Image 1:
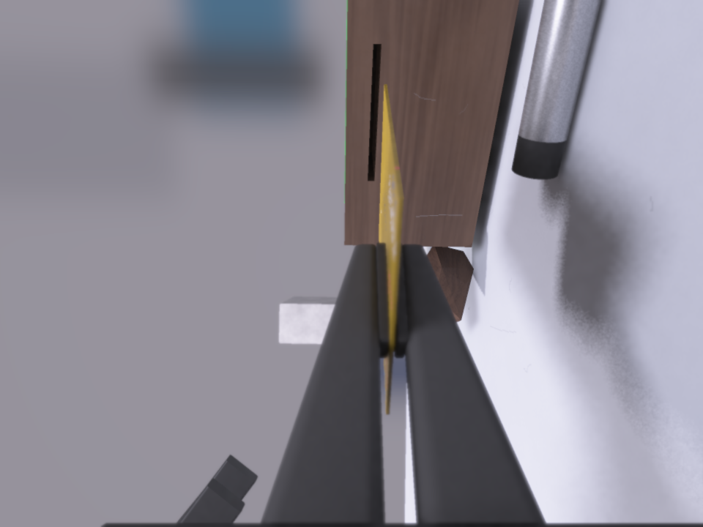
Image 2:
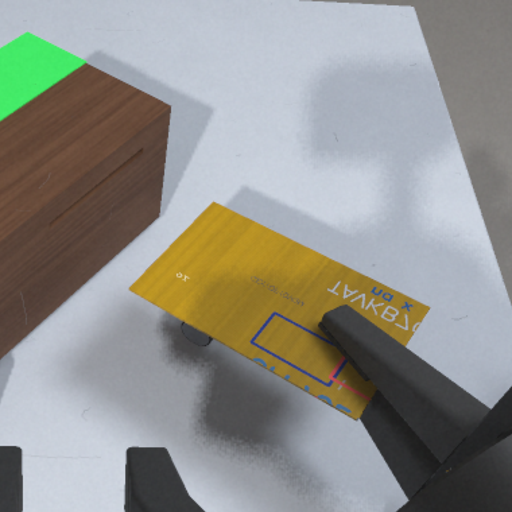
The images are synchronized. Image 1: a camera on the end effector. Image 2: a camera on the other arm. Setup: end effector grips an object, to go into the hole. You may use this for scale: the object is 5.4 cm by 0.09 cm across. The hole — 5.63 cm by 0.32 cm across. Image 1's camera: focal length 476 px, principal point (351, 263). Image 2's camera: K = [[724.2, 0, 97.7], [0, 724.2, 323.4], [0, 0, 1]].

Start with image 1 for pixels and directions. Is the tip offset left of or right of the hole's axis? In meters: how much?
Right, 0.0009 m
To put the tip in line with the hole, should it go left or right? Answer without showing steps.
Left
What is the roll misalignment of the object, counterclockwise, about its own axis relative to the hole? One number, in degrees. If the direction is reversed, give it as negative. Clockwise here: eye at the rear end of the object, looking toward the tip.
+1.1
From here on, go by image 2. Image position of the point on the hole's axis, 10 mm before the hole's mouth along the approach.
(118, 198)
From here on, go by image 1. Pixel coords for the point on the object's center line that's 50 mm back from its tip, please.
(387, 234)
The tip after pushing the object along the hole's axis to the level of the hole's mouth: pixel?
(377, 128)
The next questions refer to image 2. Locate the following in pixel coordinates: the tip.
(172, 243)
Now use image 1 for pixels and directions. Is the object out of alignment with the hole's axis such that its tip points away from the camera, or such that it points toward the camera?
Away
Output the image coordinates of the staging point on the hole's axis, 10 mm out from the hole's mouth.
(374, 126)
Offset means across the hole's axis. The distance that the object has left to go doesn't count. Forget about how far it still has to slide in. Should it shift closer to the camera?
Yes
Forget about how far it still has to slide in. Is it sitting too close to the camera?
No
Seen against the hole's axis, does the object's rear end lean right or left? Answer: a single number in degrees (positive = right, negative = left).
-1.4
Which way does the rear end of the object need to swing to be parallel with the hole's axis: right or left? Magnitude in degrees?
Right, 1.4°
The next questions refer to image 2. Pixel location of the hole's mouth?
(98, 186)
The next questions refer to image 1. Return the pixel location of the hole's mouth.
(373, 118)
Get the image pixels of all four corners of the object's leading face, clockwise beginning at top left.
(383, 88), (386, 88), (381, 229), (378, 229)
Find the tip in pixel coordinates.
(382, 164)
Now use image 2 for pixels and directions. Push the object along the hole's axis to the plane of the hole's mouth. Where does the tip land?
(91, 195)
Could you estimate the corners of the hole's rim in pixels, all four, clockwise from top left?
(49, 223), (143, 147), (143, 153), (49, 229)
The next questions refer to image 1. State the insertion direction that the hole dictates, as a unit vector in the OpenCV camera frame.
[0.00, -0.57, 0.82]
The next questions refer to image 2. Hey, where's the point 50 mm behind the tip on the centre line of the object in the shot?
(294, 308)
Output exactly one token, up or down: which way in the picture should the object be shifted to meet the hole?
up
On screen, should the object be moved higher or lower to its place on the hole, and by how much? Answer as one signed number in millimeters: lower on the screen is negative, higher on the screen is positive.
+4.3 mm
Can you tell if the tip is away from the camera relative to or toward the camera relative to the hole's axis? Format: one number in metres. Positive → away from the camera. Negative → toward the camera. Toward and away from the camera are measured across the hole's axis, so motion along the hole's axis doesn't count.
-0.0014
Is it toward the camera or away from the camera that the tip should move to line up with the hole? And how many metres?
Away, 0.0014 m
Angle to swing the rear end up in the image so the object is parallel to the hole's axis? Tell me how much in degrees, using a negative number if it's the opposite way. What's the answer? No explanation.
-2.5
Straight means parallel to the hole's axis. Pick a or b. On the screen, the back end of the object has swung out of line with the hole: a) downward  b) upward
b
